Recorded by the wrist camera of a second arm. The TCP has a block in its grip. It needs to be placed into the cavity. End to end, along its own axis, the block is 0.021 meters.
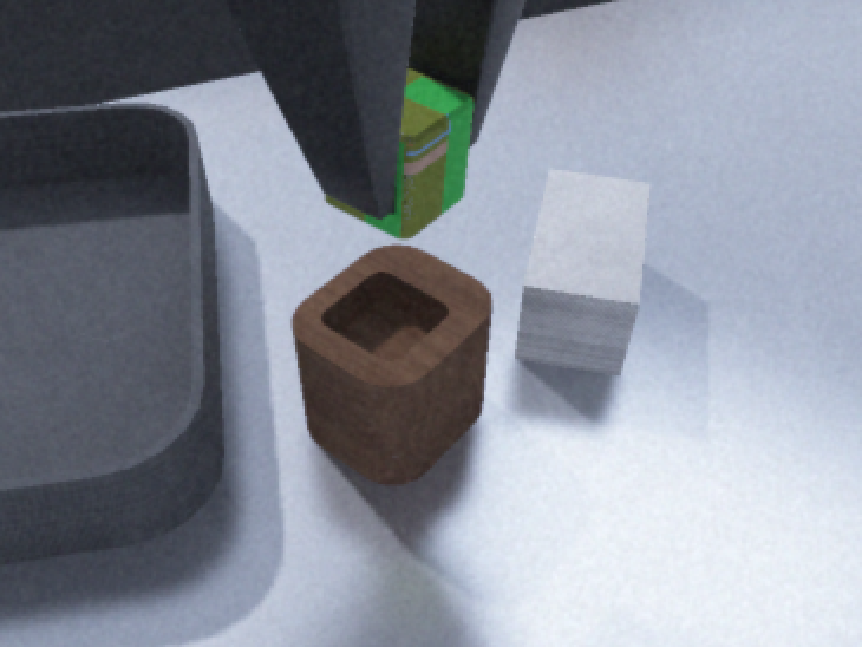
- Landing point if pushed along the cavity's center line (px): (397, 326)
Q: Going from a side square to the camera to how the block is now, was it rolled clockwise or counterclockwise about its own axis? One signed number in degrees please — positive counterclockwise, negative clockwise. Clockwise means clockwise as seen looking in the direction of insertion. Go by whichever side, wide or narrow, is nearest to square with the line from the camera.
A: -36
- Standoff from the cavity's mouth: 33.8 mm
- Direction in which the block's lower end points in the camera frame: [-0.07, 0.68, 0.73]
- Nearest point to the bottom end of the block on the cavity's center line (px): (380, 186)
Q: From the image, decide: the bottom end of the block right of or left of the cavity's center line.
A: Right
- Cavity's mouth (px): (385, 314)
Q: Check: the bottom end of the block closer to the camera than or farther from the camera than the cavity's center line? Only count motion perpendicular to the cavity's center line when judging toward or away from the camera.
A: Closer
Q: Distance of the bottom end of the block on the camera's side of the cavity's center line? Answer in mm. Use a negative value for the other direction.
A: 4.0
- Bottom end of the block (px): (395, 199)
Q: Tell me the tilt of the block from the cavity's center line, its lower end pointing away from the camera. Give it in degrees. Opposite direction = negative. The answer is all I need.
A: -2
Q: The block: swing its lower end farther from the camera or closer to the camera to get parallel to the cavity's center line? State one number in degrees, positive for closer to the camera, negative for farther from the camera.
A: -2
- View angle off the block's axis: 55°
